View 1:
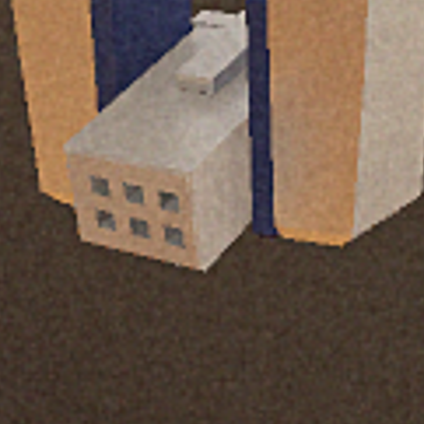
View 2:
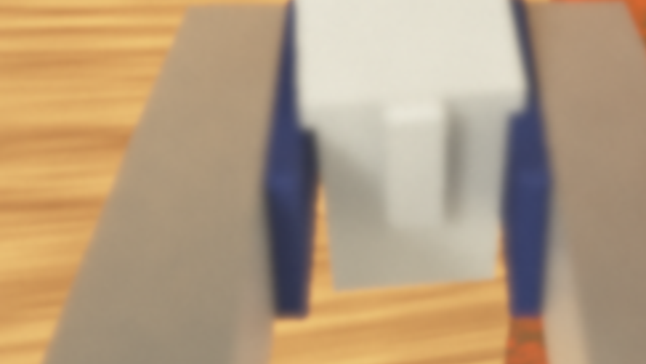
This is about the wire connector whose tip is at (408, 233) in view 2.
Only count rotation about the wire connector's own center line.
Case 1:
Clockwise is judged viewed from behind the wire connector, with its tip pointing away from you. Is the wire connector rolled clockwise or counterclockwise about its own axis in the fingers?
Counterclockwise
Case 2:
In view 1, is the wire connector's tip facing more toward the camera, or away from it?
Toward
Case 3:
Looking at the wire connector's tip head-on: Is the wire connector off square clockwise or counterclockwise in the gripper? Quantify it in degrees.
4.6° clockwise
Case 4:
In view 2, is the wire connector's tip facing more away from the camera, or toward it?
Away
